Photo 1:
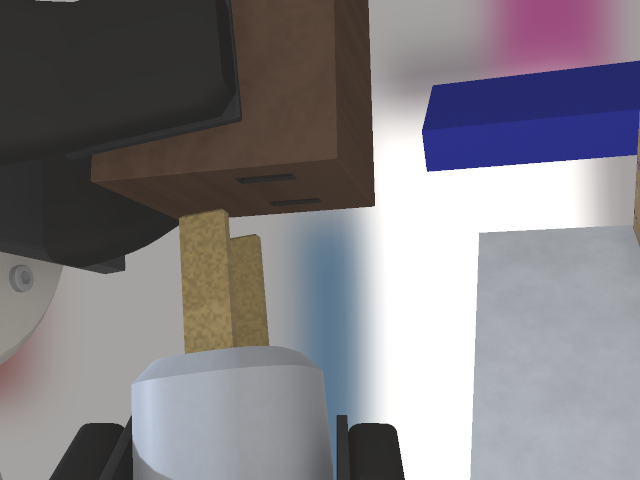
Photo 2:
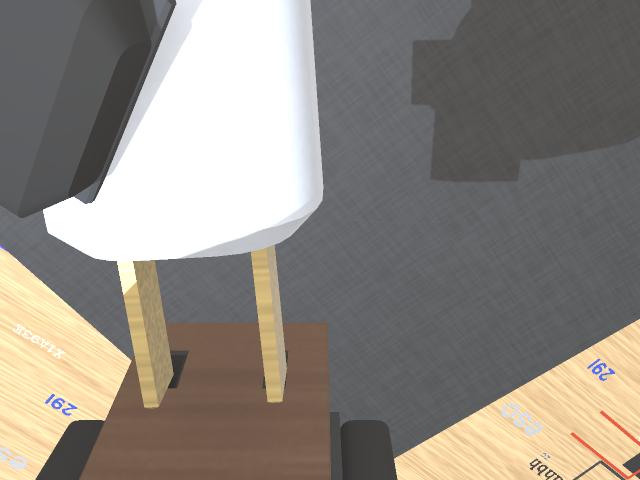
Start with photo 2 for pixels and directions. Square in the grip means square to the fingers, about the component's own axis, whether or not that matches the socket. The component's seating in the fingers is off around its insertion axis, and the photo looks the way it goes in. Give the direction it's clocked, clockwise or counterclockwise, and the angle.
counterclockwise, 13.3°
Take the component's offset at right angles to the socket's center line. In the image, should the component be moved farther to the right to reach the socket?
Yes
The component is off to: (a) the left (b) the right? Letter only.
a
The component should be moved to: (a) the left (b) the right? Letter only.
b
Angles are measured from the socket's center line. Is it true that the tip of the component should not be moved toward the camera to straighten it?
Yes
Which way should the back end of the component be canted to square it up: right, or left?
It should be canted right.
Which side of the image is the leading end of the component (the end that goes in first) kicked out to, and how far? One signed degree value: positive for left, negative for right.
-2.7°
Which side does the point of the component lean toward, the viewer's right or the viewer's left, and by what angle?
The viewer's right, 2.7°
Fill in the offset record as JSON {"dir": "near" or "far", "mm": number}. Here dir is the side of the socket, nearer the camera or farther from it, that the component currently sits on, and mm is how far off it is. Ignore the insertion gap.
{"dir": "near", "mm": 9.1}
